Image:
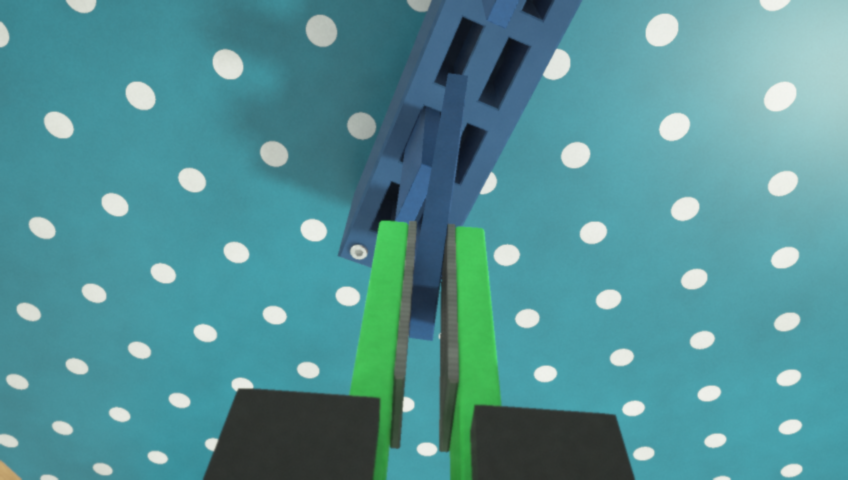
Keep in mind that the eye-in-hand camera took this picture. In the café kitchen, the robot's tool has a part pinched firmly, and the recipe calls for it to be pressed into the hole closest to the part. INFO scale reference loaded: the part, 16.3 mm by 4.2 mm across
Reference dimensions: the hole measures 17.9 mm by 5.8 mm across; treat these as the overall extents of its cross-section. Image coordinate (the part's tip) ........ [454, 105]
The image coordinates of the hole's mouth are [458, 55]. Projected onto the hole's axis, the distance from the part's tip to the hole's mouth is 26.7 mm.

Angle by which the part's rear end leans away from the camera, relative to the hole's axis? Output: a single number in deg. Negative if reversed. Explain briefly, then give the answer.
If it were straight, the part would be seen about 20° from end-on
It's seen about 38° from end-on
Its rear end leans 38 - 20 = 18° further from the camera, so its tip points nearer to the camera
So: 18
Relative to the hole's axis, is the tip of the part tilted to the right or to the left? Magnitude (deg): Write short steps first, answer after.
Tip at [454, 105]
50 mm back along its center line: [426, 291]
If it were straight, that would be at [458, 223]
The difference has a component of 37.5 px to the left
At about 6.28 px/mm, that's 37.5 / 6.28 = 6.0 mm
Its rear end leans asin(6.0 / 50) = 7° that way, so its tip points to the right
So: right, 7°
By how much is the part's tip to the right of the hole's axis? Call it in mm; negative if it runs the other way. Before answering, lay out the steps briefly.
Tip at [454, 105], hole at [458, 55]
Gap along the axis ≈ 26.7 mm
Pushed straight in, it lands at [453, 68]
Its miss has a component of 5.1 px to the left
Scale that way ≈ 3.92 px/mm
Offset = 5.1 / 3.92 = 1.3 mm
So: -1.3
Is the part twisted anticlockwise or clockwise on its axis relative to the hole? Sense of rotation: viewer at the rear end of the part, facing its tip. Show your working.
Across its tip, its midline runs from [445, 104] to [464, 106]
Matched to the hole, that would run from [446, 101] to [463, 108]
So it's rolled about 19° anticlockwise
So: anticlockwise
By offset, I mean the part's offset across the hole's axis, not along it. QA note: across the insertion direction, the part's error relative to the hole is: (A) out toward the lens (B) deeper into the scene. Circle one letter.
B
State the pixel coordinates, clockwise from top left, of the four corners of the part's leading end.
[448, 72], [468, 75], [461, 134], [442, 132]
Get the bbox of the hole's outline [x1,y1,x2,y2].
[434, 16, 483, 91]
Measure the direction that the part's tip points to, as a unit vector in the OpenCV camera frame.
[0.13, -0.77, 0.63]
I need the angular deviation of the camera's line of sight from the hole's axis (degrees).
16°
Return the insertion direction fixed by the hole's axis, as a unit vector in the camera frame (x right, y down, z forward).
[0.03, -0.54, 0.84]
